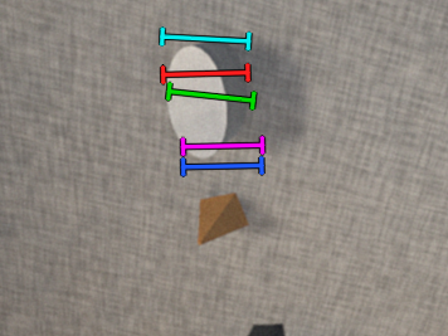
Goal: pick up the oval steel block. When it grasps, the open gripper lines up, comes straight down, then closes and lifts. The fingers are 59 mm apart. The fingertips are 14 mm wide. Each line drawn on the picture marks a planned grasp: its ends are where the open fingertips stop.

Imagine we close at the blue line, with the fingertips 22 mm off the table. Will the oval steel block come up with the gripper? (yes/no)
no
